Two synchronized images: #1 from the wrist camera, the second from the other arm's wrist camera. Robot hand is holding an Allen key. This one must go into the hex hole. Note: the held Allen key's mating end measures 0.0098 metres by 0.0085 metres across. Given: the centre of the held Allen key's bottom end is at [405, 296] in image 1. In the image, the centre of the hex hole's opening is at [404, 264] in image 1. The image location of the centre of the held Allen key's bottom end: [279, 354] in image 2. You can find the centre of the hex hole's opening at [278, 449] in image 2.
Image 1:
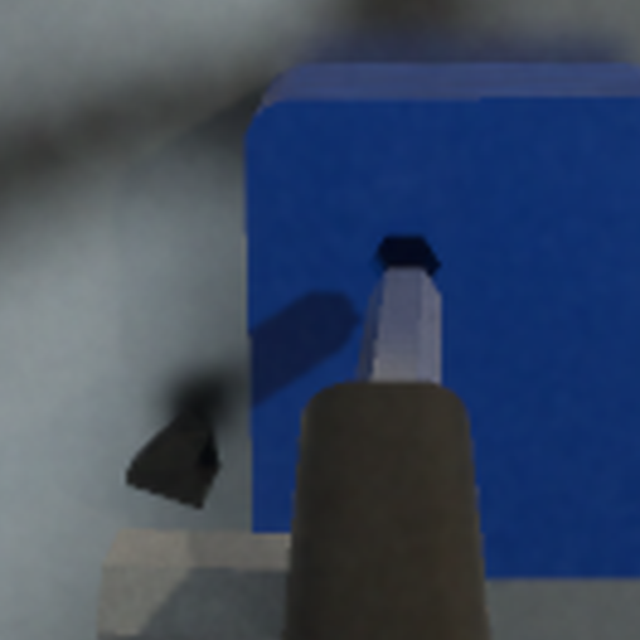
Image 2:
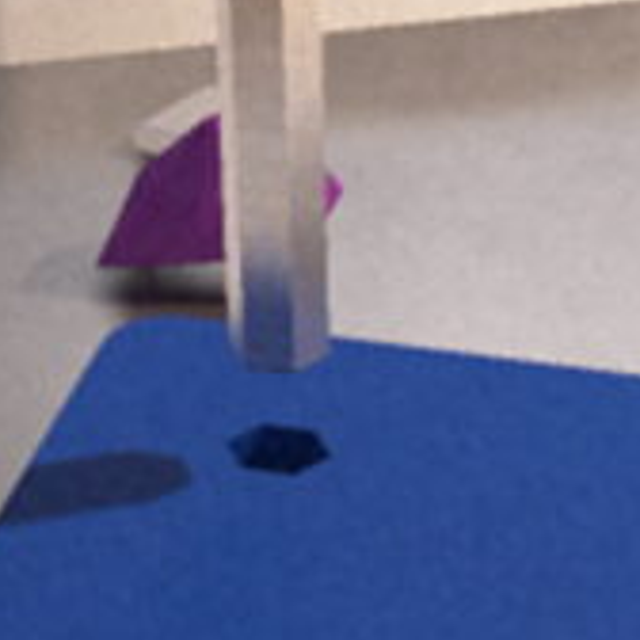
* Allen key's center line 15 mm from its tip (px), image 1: [401, 345]
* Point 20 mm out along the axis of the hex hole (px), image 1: [405, 322]
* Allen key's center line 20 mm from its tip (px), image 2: [273, 168]
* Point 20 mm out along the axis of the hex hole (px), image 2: [281, 269]
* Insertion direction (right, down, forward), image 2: [0.07, 0.90, 0.44]
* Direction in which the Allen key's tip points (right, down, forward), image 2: [0.11, 0.90, 0.42]
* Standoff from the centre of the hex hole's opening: 11 mm
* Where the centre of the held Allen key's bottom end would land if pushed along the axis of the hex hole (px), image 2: [278, 451]
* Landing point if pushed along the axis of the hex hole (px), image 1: [404, 266]
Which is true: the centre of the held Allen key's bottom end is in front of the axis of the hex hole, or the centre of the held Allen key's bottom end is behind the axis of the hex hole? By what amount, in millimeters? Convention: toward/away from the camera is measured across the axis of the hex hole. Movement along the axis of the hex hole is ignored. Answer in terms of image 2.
0 mm
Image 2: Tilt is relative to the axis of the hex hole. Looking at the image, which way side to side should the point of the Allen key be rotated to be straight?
Left
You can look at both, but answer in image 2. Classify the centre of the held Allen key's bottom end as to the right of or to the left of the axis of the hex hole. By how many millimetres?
0 mm
